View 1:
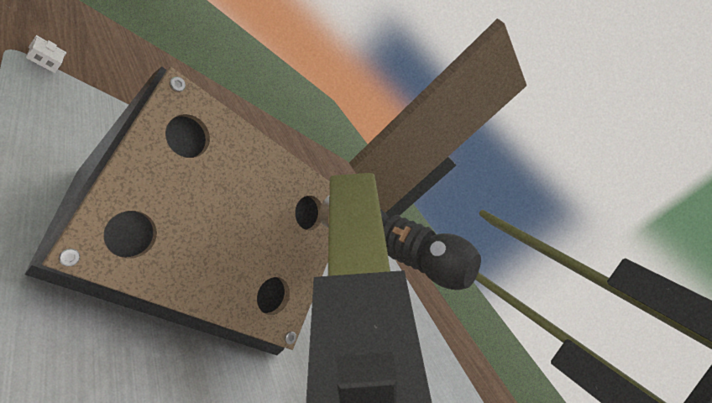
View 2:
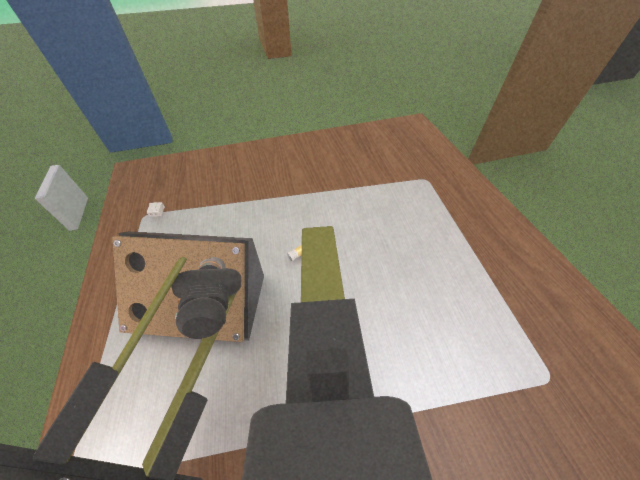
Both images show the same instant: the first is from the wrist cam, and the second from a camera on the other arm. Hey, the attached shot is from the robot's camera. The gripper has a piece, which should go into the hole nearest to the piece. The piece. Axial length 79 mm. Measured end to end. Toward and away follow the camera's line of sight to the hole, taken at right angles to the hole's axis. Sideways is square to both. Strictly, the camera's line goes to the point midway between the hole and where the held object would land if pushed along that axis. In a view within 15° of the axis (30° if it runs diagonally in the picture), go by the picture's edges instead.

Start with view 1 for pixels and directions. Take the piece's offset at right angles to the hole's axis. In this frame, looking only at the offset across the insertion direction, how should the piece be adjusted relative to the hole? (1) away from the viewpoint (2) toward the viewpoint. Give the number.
2

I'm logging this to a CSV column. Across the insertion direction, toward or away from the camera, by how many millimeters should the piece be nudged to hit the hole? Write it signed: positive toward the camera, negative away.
3.5

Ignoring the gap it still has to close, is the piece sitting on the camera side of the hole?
No

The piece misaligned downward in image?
No

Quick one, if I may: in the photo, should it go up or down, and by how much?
Down, 2.0 mm

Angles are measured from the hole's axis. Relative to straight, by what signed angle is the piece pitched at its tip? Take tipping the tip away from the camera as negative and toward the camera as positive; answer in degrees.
+13°

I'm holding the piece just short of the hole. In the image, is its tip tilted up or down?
Up

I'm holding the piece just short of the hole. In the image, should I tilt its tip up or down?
Down
